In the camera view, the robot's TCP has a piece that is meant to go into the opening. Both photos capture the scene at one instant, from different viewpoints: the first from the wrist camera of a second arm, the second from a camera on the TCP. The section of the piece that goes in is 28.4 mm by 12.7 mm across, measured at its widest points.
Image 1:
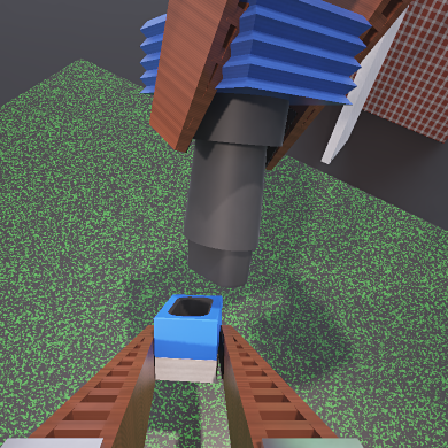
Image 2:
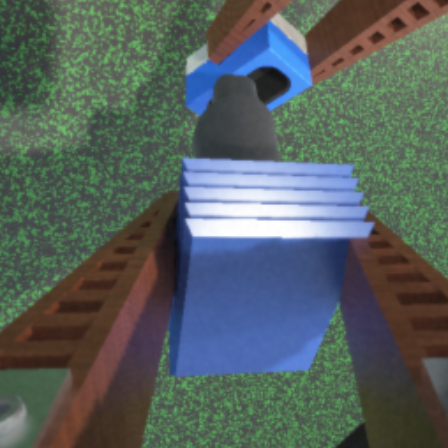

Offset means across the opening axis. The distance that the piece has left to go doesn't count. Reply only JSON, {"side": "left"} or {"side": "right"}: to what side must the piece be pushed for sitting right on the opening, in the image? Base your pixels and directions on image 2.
{"side": "right"}

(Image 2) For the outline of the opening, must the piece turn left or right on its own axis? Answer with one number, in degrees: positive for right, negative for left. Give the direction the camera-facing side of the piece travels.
39

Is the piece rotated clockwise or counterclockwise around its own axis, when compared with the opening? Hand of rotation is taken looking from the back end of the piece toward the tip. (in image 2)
Counterclockwise

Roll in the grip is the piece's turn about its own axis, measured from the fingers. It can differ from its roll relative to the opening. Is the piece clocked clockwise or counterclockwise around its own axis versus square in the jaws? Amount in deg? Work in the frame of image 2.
11° clockwise

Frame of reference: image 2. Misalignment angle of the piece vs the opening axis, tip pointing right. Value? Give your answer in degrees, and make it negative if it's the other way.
-4

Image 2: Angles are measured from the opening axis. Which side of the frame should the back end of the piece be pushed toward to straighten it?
Left

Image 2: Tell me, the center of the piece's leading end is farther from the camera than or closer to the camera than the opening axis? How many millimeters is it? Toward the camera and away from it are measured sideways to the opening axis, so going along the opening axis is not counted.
6.7 mm closer

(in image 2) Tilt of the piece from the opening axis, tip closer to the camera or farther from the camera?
Farther
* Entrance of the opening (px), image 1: (191, 305)
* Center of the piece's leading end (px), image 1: (215, 274)
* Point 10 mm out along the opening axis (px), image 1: (192, 280)
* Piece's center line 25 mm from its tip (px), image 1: (223, 206)
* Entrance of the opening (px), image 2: (248, 96)
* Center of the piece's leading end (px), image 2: (230, 110)
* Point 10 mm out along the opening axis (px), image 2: (249, 118)
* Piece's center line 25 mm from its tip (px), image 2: (238, 163)
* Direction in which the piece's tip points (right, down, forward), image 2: [-0.15, -0.71, 0.69]
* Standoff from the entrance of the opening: 12.5 mm
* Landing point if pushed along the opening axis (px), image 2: (229, 82)
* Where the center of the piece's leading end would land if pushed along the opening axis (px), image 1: (215, 306)
